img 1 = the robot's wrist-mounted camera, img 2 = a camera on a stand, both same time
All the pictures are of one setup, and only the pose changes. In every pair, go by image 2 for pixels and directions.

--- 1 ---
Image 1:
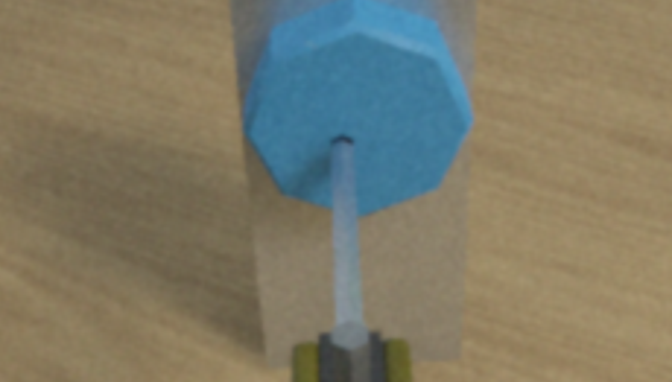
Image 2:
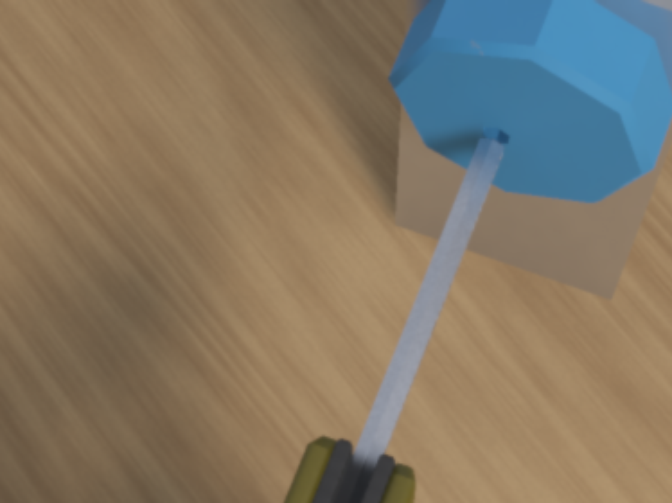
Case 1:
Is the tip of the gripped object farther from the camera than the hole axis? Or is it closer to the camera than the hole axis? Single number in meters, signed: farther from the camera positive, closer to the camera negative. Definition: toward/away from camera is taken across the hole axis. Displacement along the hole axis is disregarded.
0.000
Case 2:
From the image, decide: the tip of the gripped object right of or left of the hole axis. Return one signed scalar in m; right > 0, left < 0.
0.000
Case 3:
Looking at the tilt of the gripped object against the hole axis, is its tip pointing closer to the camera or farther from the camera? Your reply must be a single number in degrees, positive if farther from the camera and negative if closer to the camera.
0
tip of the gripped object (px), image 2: [492, 144]

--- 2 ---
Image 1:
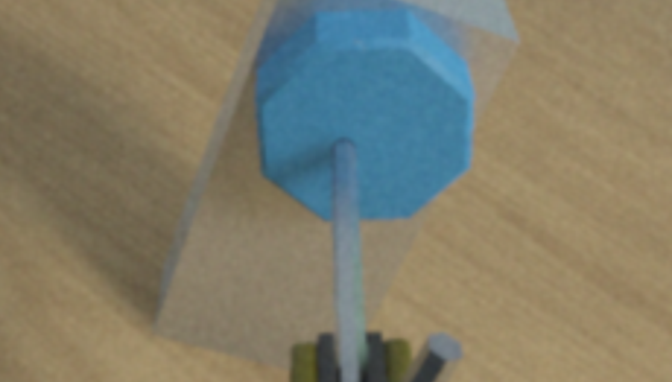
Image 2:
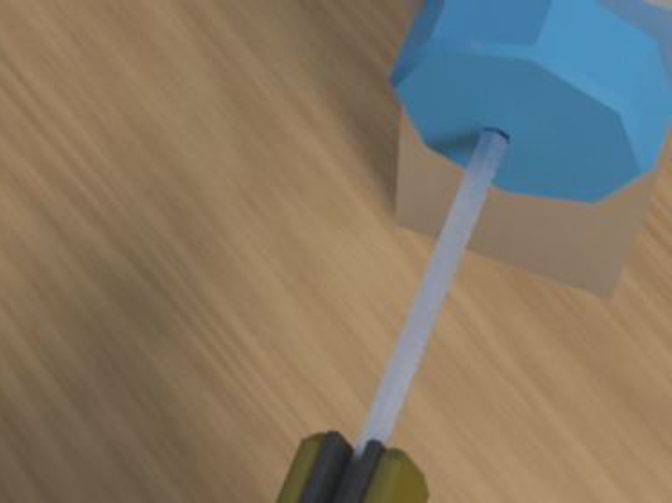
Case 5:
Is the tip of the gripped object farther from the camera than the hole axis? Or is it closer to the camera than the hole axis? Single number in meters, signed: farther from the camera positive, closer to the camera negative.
0.000
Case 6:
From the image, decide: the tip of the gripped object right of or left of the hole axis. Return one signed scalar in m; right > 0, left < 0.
0.000
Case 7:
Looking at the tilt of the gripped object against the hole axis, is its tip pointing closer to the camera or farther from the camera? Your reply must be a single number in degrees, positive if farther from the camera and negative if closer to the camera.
0
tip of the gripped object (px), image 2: [494, 137]

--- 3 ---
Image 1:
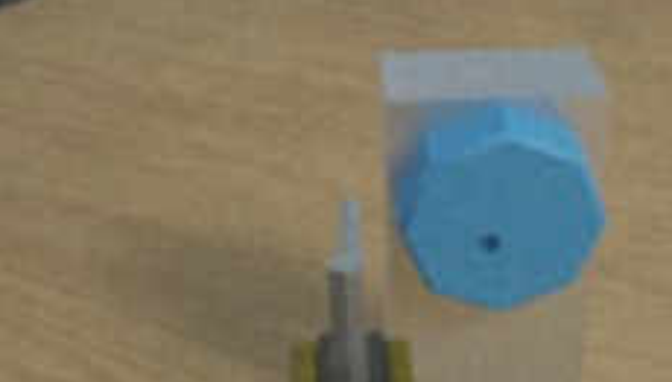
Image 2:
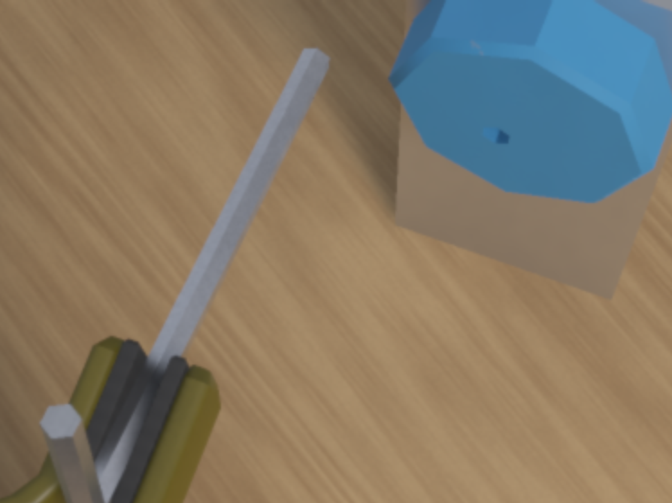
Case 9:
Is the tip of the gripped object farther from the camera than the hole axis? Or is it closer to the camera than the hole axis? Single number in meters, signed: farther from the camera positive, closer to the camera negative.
-0.006
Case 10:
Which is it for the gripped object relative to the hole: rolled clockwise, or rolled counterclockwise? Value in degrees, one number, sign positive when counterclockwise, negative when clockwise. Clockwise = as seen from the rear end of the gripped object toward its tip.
0
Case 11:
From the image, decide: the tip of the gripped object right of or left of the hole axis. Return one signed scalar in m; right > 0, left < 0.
-0.026
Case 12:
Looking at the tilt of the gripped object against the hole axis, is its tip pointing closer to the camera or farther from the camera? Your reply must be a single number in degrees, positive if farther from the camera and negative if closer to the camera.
6
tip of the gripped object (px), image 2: [317, 56]
